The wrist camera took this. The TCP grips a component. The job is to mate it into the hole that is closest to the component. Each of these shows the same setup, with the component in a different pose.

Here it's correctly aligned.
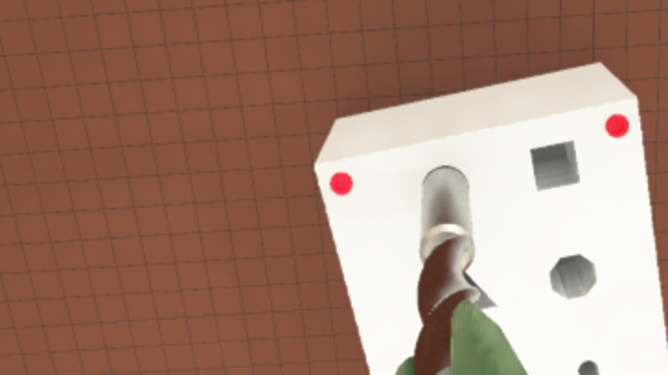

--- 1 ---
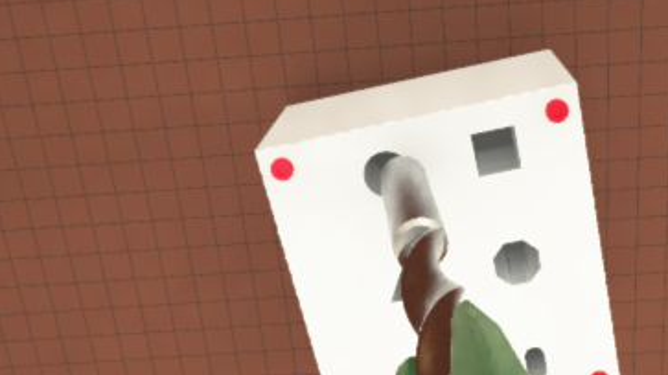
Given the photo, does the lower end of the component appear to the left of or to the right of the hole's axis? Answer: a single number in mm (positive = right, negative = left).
3.9
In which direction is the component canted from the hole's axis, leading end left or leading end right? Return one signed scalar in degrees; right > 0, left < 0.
-6.3
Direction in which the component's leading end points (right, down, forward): [-0.11, -0.45, 0.89]
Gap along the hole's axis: 2.5 mm

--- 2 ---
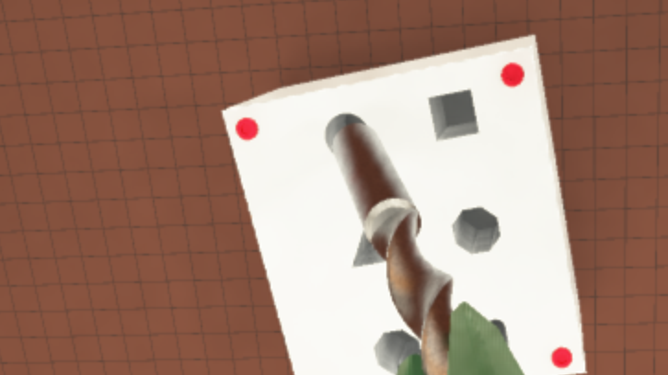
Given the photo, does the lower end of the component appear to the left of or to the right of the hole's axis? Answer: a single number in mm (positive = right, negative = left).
4.7
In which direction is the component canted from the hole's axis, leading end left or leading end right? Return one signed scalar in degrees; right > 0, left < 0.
-19.6
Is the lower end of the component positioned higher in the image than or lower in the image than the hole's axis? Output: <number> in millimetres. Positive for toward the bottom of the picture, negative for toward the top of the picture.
-0.1
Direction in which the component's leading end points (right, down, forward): [-0.23, -0.52, 0.82]
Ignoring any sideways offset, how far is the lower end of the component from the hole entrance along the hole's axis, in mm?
Unclear from nearly end-on: probably 5 to 30 mm. A side view would settle it.

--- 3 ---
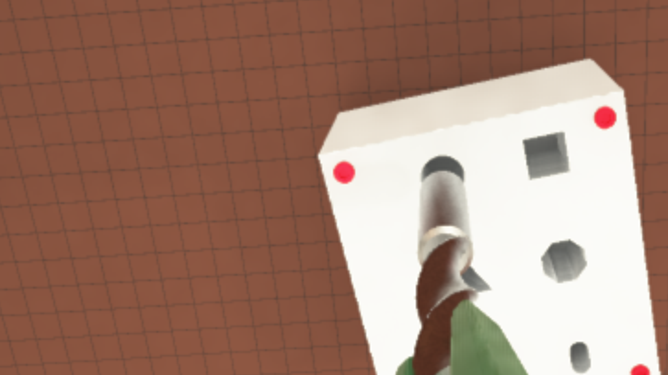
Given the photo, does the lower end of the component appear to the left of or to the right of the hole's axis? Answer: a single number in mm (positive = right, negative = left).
-0.1
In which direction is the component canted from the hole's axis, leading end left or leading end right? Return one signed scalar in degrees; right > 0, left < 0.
-0.3
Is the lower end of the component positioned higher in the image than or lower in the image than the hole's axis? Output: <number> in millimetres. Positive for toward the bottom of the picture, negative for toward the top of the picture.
-0.1
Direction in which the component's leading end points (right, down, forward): [-0.01, -0.41, 0.91]
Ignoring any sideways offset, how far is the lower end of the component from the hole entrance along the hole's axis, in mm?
Unclear from nearly end-on: probably 6 to 32 mm. A side view would settle it.
